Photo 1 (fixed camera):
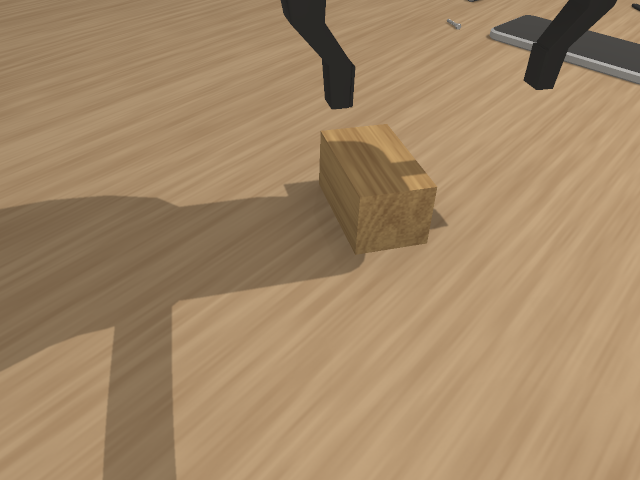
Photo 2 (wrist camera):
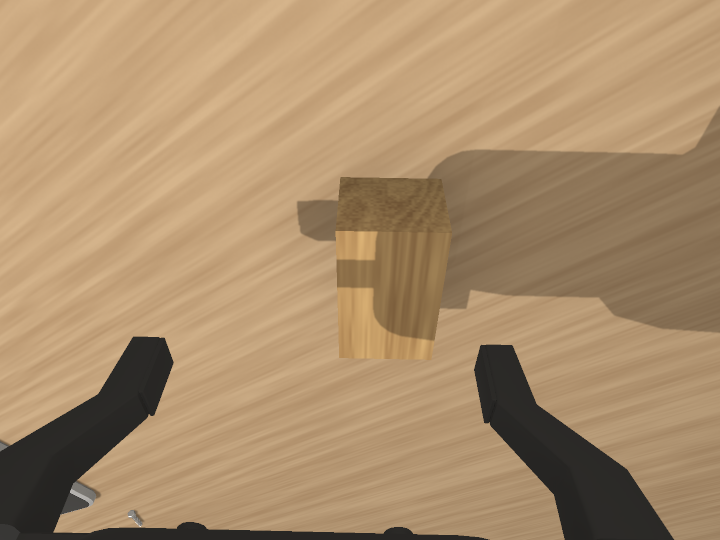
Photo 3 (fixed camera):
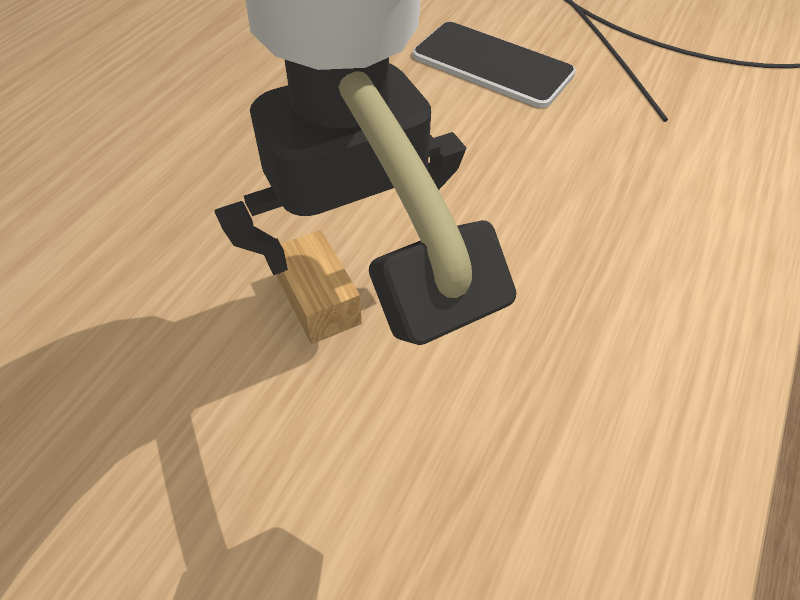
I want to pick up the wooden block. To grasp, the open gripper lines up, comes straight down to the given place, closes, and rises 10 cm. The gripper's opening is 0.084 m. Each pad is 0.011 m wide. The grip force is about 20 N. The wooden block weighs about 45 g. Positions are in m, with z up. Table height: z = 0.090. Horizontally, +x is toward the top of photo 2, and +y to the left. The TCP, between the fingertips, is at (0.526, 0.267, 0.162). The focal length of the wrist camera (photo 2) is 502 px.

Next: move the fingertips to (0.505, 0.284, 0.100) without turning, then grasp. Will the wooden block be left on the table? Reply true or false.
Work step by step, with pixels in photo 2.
Open fingertips: (187, 261) and (400, 266)
Their height above the table: 0.010 m
Way in: a finger hits the wooden block at (404, 297).
Answer: true
